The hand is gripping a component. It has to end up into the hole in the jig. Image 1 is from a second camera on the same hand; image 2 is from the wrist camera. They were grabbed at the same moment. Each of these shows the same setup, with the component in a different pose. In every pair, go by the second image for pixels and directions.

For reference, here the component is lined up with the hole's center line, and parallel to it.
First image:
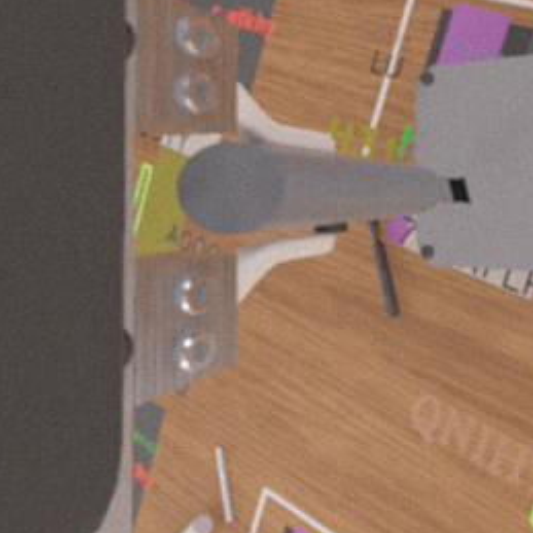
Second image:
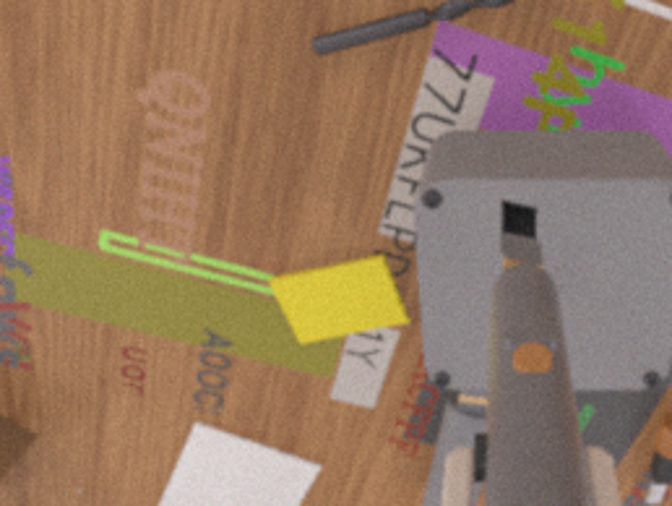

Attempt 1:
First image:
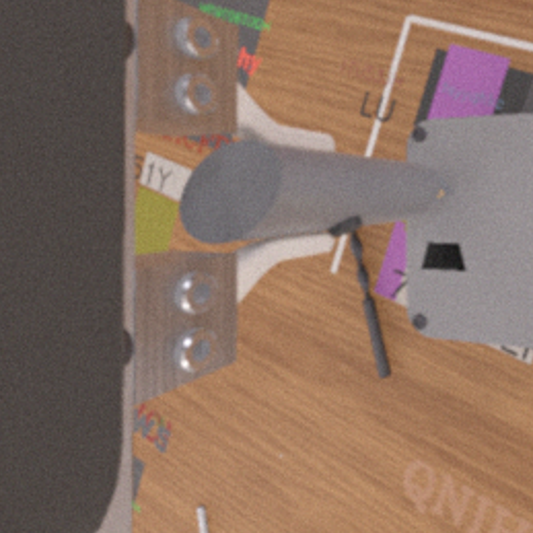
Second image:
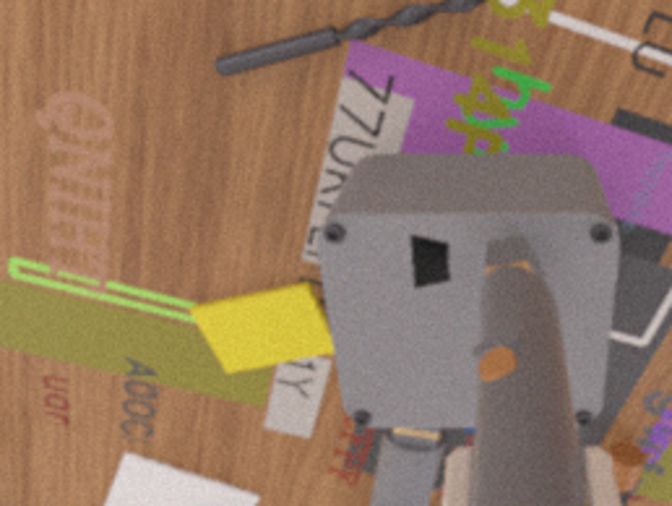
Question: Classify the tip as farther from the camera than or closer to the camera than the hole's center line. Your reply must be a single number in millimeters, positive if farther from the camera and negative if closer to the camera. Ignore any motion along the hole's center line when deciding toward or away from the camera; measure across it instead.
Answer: -4.7
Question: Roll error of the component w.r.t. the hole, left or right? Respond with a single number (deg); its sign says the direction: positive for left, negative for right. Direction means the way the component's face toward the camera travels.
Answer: 26
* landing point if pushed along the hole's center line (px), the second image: (517, 252)

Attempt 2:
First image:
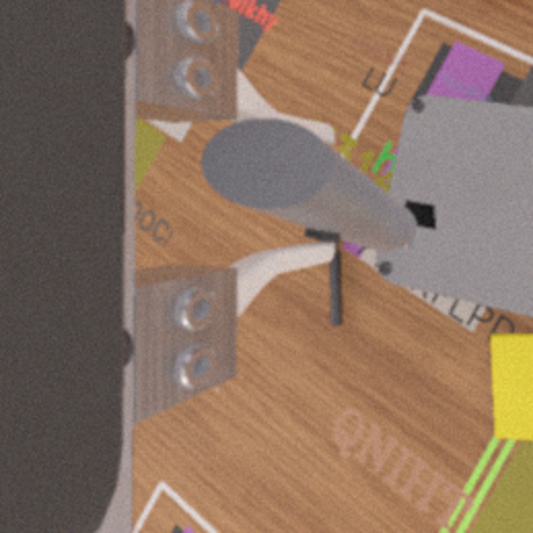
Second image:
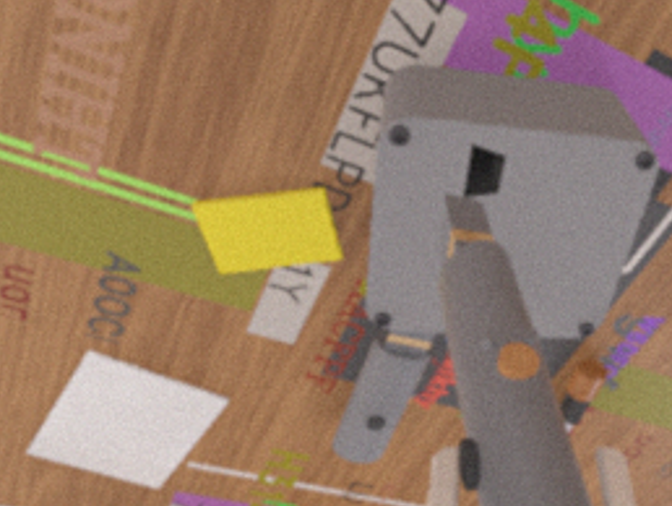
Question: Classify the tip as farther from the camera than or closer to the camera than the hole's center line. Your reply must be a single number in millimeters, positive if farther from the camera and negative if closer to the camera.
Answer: -1.7
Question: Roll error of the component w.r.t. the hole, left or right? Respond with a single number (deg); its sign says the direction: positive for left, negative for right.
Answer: 2
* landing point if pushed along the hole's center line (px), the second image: (454, 171)

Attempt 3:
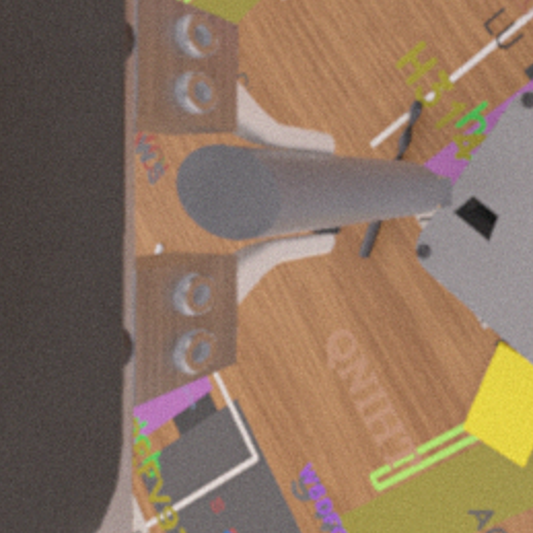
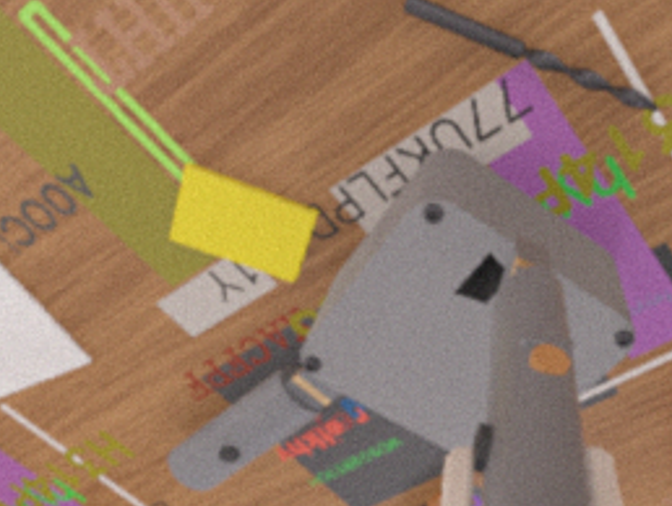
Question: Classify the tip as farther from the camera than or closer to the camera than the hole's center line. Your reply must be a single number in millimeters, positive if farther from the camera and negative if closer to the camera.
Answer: -12.7
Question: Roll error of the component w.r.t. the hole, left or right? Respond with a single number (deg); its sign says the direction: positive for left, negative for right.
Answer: 23
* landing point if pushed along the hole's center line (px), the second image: (524, 243)

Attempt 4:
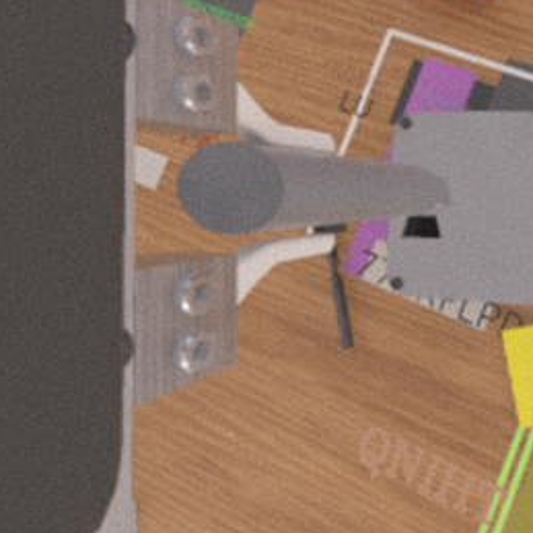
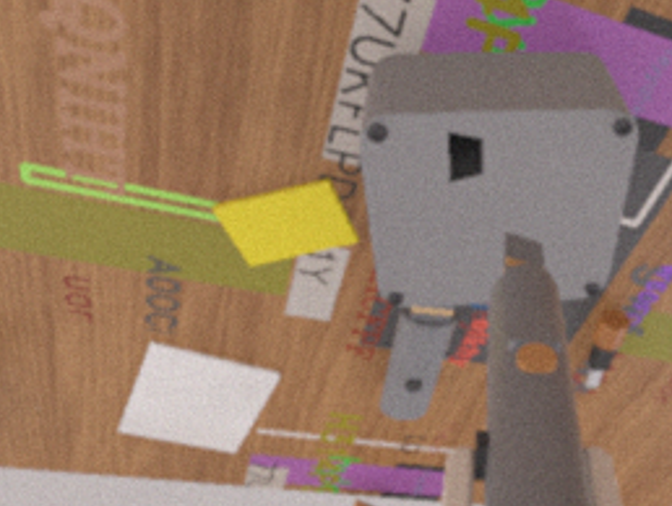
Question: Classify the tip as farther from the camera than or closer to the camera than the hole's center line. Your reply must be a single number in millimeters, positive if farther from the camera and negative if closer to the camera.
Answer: 12.6
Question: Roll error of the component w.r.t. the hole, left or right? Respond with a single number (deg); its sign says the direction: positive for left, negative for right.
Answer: -2
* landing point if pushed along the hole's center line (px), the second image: (508, 187)

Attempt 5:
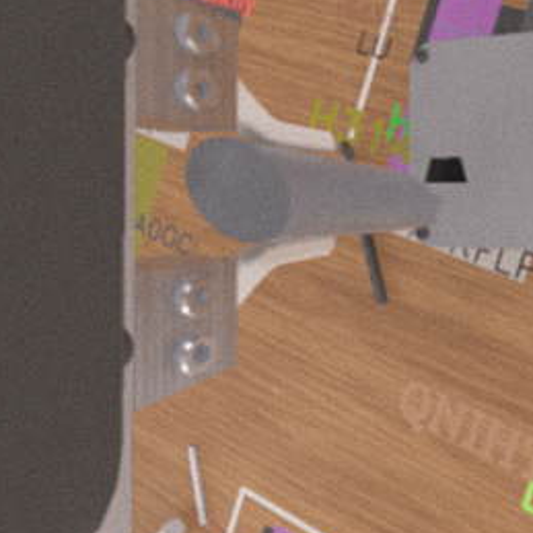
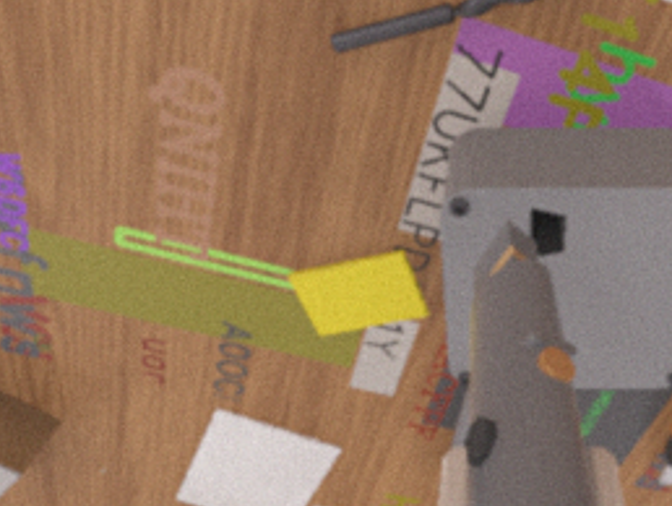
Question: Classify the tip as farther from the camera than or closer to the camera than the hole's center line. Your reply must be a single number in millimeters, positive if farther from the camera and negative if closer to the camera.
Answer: -4.9
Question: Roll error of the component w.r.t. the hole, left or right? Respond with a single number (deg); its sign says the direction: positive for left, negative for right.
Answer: -30
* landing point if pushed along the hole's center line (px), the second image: (505, 222)
